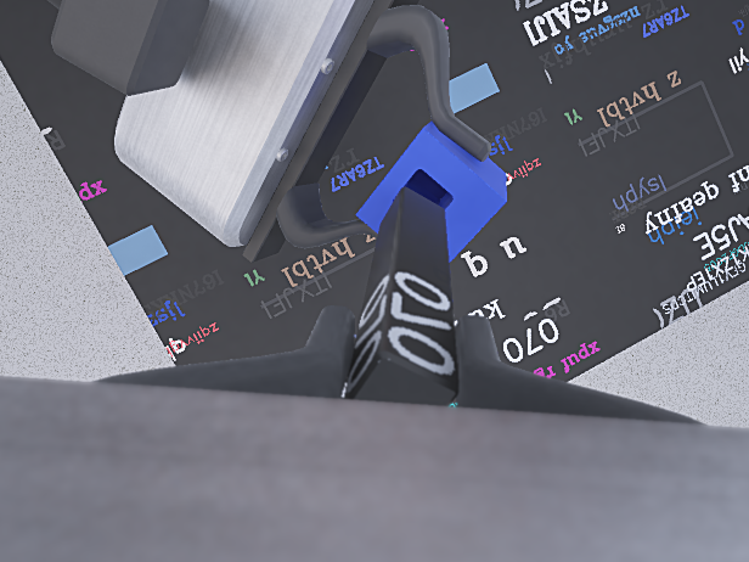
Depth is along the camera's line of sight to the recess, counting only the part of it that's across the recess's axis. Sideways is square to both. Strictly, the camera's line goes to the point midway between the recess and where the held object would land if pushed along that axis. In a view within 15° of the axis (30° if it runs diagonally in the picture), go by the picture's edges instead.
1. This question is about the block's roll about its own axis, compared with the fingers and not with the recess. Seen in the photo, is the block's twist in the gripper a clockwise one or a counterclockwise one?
It's a clockwise twist.
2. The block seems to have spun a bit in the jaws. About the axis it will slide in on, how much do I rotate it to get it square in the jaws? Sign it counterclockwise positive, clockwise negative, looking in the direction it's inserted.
26.9°
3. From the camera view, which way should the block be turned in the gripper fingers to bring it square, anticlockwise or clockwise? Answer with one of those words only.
anticlockwise
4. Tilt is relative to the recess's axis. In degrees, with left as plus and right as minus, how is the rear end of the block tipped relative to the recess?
-9.2°
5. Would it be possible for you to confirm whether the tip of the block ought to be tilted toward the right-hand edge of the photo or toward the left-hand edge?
It ought to be tilted toward the right-hand edge.
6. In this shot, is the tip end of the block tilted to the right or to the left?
It's tilted to the left.
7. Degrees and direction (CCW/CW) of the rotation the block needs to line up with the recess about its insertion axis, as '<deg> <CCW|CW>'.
8.3 CW
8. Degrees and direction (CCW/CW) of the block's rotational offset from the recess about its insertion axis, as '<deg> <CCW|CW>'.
8.3 CCW
